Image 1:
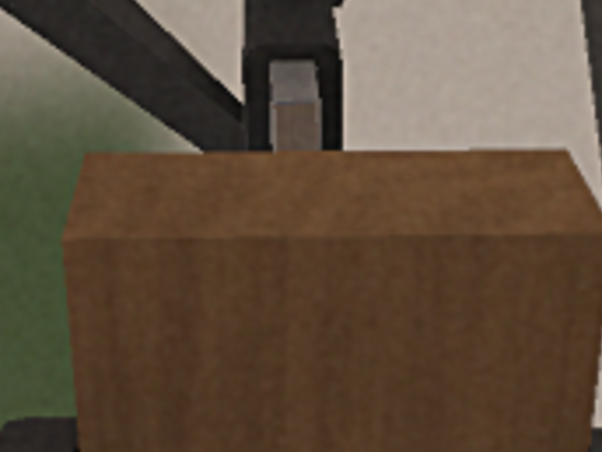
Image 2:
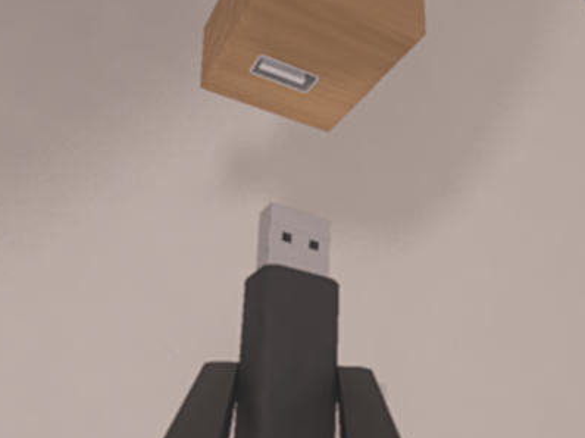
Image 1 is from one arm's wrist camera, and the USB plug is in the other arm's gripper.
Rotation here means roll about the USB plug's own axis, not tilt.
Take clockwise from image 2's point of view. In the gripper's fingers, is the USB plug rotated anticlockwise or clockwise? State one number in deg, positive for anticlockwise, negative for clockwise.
-28.9
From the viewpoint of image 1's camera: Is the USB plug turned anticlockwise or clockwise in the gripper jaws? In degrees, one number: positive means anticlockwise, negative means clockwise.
28.9
